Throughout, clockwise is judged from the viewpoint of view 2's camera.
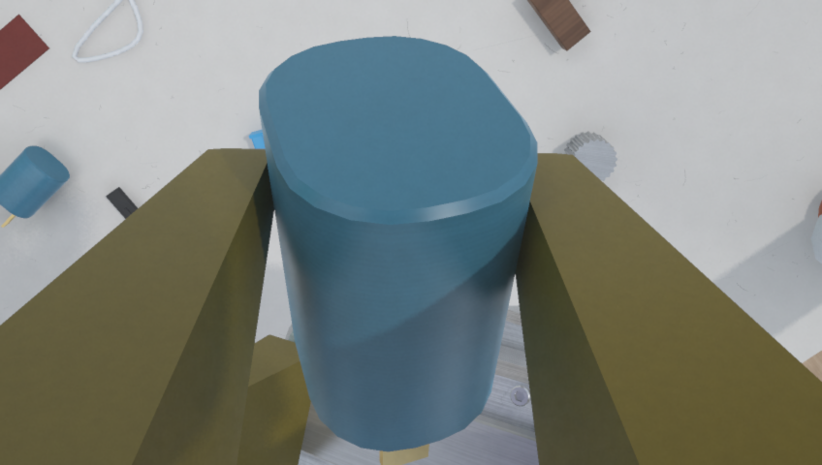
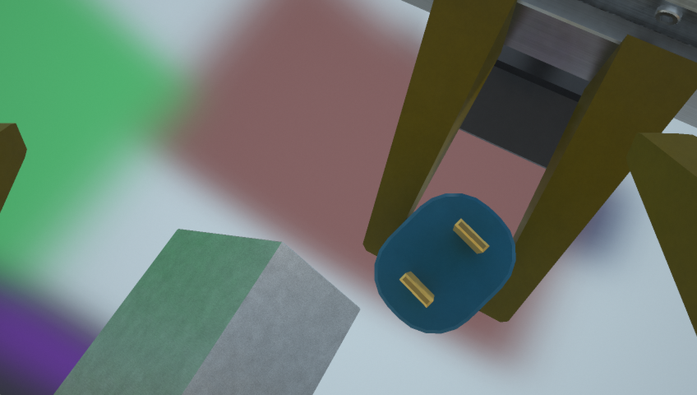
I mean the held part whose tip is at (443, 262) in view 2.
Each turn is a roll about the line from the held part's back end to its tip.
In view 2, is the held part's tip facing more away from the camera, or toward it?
Toward

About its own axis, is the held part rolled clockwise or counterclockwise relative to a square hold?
Clockwise

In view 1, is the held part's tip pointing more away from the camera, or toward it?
Away

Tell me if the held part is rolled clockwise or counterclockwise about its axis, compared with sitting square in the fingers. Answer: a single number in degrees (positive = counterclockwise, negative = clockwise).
-18
